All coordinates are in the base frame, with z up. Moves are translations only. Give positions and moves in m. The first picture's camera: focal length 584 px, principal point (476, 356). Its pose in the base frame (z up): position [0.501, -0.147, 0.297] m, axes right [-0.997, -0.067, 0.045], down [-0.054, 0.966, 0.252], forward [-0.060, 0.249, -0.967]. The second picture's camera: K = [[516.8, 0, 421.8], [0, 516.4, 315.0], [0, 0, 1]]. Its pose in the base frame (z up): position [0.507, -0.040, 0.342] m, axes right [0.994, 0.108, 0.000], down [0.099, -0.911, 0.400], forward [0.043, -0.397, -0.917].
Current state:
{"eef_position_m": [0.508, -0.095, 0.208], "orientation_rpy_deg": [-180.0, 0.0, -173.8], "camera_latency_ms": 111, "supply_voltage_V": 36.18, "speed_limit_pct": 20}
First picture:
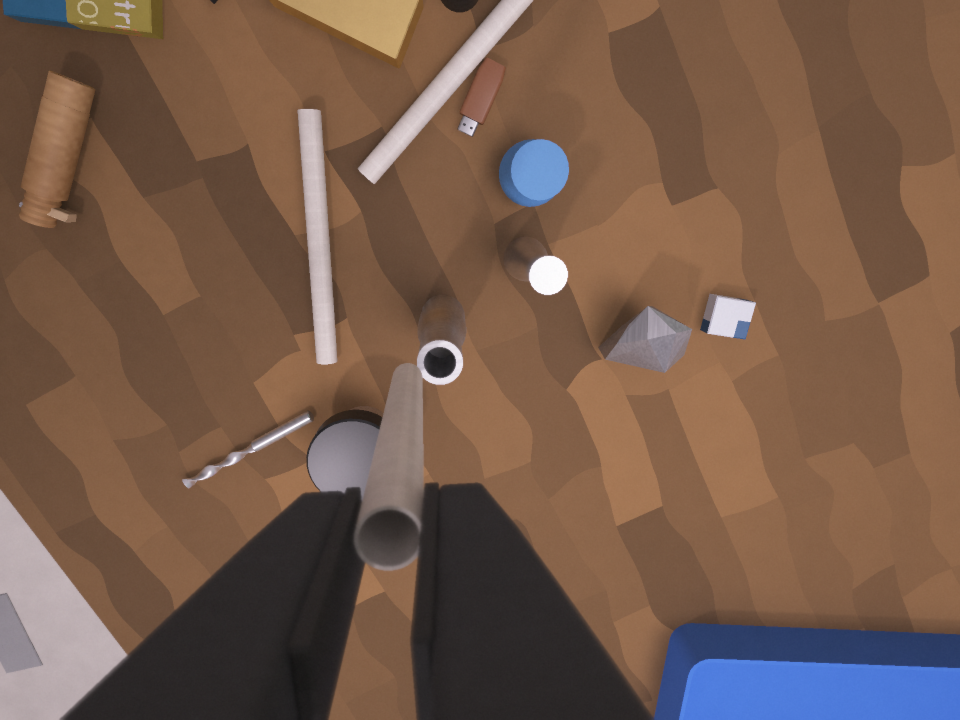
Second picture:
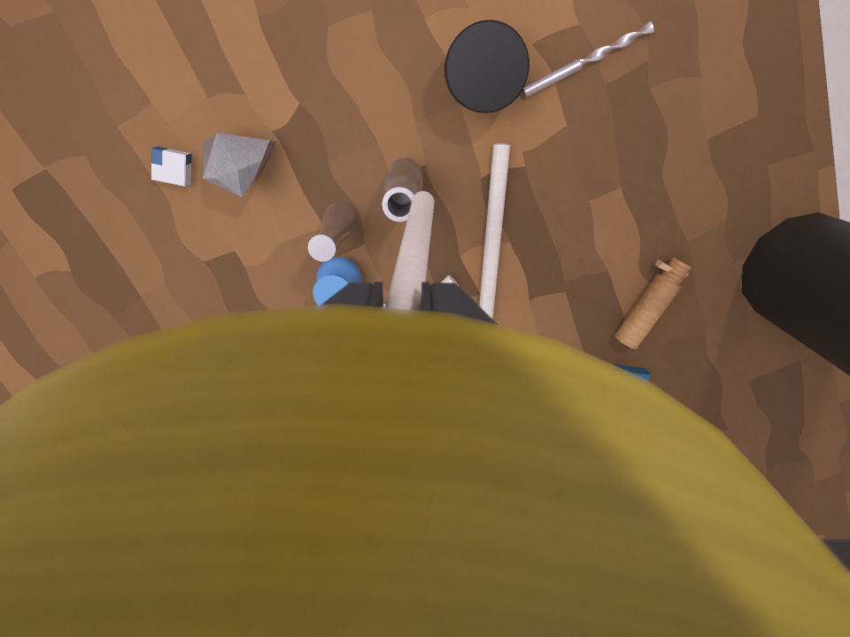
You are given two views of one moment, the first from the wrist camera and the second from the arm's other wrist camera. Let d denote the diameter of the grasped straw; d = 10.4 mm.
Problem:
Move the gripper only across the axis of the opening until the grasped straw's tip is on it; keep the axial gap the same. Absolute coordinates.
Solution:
[0.497, -0.099, 0.208]
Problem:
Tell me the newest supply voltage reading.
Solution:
36.18 V
